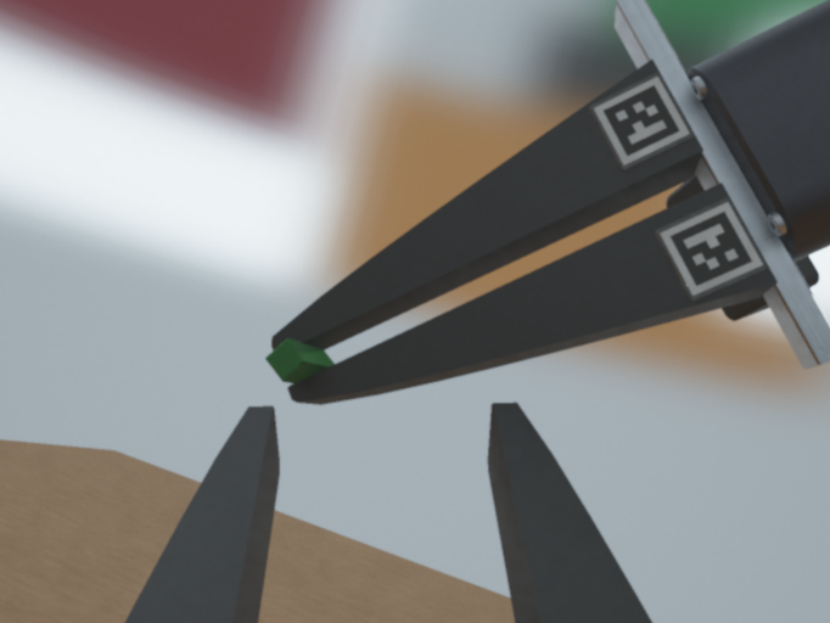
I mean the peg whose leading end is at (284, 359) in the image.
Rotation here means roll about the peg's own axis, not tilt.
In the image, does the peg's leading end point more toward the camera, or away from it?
Toward

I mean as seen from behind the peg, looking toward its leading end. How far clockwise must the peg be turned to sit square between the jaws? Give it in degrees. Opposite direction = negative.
-16.5
